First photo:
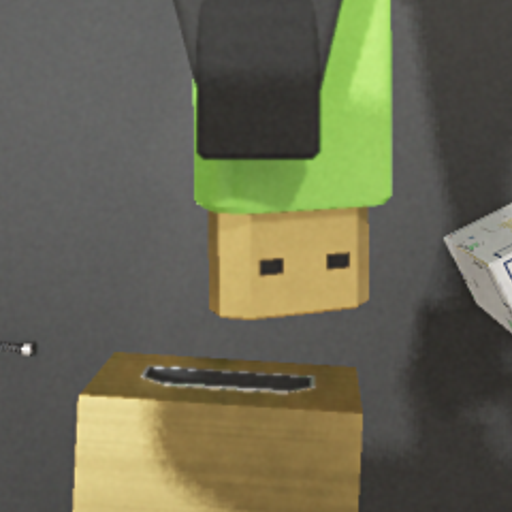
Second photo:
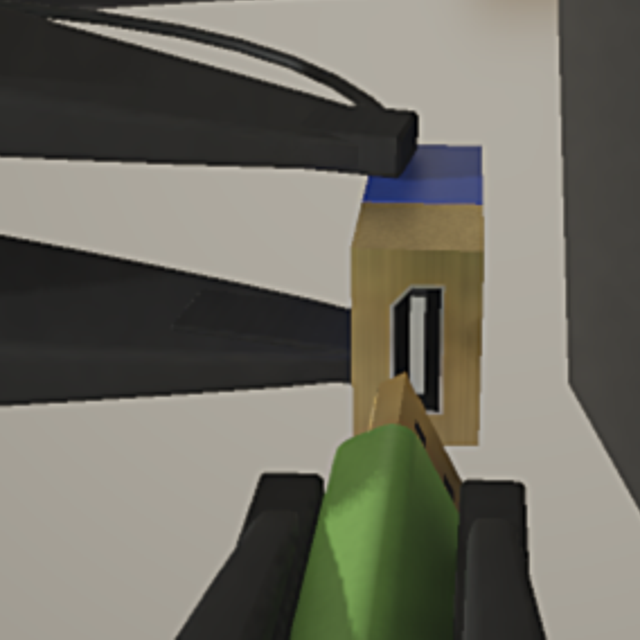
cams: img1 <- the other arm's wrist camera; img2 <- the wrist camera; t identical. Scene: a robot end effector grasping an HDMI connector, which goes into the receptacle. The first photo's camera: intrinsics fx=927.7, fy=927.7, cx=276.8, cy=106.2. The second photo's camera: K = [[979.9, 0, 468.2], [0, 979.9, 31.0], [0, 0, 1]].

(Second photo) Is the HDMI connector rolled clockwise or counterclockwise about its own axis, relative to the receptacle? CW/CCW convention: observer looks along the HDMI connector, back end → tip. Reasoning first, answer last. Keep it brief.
Across its tip, its midline runs from (394, 448) to (437, 431)
Matched to the receptacle, that would run from (392, 438) to (439, 440)
So it's rolled about 26° counterclockwise
Final answer: Counterclockwise

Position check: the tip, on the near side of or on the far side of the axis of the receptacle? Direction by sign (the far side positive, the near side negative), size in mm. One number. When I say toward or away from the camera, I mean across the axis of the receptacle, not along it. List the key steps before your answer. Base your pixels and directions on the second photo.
The second photo: tip at (416, 439), receptacle at (416, 350)
The first photo: tip at (294, 308), receptacle at (227, 380)
Let g be the gap along the axis, d the offset away from the second photo's camera, and s the offset to the right in the second photo
s ≈ 0.7 mm
In the second photo it looks 8.1 mm out along the axis: 0.57 g + 0.82 d = 8.1
In the first photo it looks 6.1 mm out along the axis: 0.96 g - 0.04 d + 0.29 s = 6.1
Solving: g = 6.4 mm, d = 5.5 mm
Final answer: +5.5

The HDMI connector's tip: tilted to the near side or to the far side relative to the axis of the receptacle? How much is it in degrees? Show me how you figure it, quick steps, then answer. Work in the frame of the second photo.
If it were straight, the HDMI connector would be seen about 39° from end-on
It's seen about 36° from end-on
Its back end leans 39 - 36 = 3° to the near side, so its tip points to the far side
Final answer: Far side, 3°
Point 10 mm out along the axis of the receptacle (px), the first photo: (233, 264)
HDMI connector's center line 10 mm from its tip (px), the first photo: (294, 192)
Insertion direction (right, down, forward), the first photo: [-0.05, 1.00, 0.00]
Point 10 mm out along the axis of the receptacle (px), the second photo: (410, 416)
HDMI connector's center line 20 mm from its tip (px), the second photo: (395, 607)
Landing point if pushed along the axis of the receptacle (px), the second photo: (419, 396)
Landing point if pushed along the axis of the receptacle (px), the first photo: (290, 383)
